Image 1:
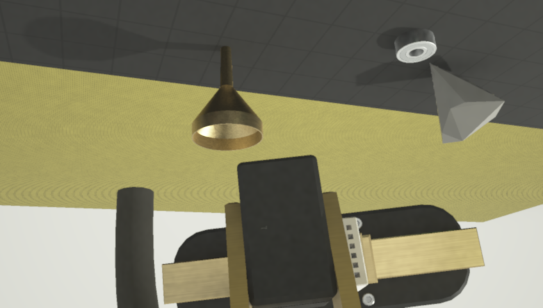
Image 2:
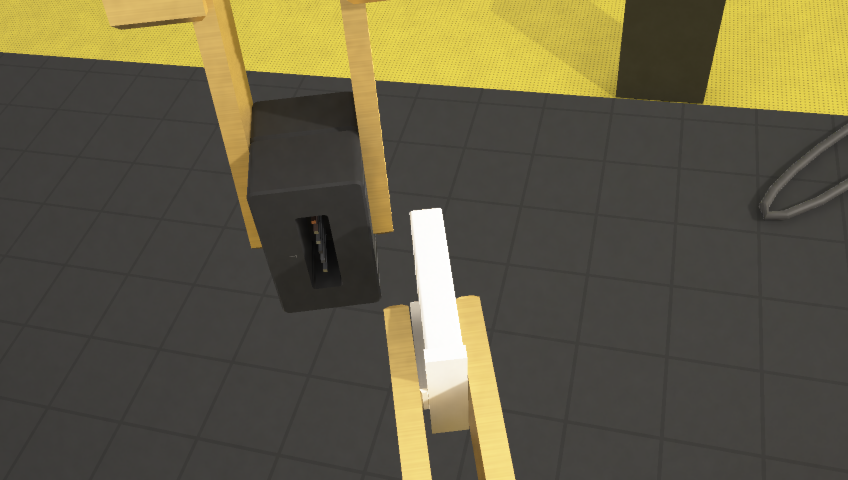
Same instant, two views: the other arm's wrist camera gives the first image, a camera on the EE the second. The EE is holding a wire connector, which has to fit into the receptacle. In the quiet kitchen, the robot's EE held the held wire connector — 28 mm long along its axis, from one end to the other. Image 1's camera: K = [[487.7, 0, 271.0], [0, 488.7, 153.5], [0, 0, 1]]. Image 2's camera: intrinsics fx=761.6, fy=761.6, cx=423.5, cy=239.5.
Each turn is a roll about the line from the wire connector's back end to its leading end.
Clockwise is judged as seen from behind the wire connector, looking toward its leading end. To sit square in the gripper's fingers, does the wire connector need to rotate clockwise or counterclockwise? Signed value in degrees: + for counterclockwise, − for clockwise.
0.0

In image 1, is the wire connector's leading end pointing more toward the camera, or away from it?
toward
